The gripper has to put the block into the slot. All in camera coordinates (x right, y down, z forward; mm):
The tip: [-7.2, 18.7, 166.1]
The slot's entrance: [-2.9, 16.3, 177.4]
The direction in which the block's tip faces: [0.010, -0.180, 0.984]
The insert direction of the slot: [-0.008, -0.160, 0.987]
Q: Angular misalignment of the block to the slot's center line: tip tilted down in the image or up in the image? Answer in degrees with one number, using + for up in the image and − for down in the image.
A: 1

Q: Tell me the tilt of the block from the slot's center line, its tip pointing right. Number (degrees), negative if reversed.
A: 1

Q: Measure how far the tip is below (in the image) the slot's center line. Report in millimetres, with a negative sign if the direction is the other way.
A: 0.6

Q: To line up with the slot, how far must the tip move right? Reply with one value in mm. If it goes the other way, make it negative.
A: 4.4
